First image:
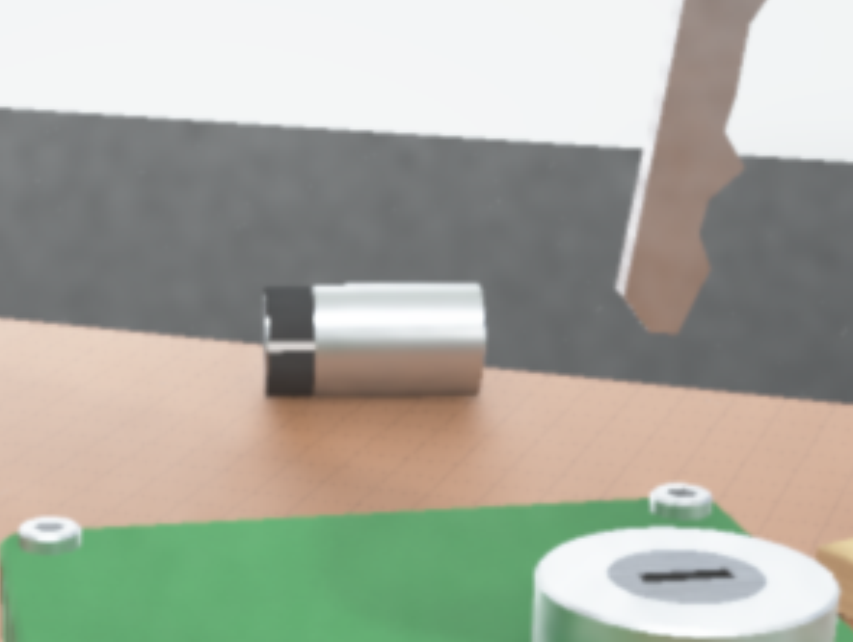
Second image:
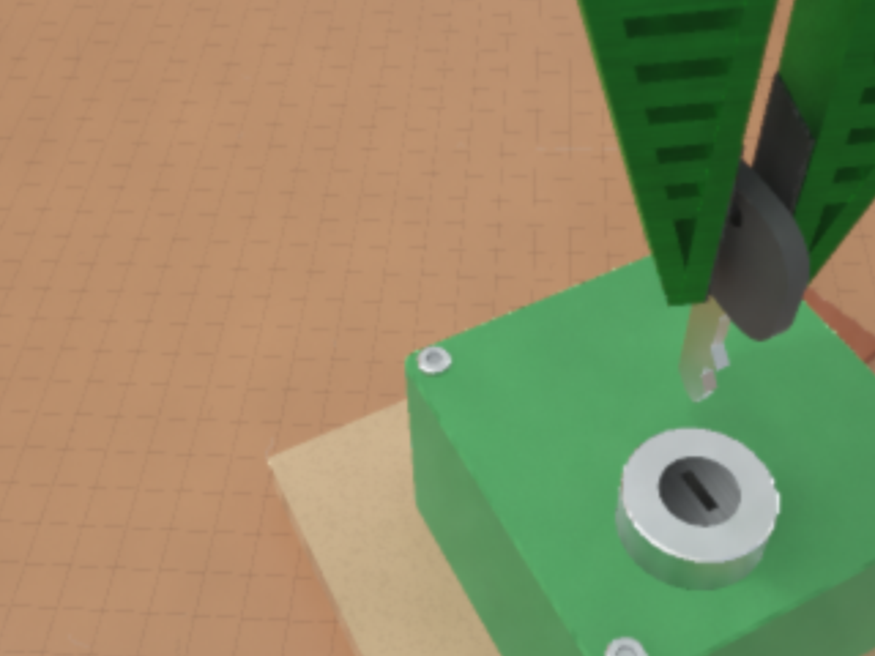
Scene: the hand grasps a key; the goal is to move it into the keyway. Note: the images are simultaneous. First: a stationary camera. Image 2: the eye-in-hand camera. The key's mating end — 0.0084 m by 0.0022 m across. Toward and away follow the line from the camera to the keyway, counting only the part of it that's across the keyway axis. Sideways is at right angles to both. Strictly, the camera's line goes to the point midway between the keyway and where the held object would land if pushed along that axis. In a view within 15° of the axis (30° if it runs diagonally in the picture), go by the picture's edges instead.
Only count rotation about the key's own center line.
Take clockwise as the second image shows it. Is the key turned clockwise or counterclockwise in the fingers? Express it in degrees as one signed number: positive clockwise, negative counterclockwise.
-19.2
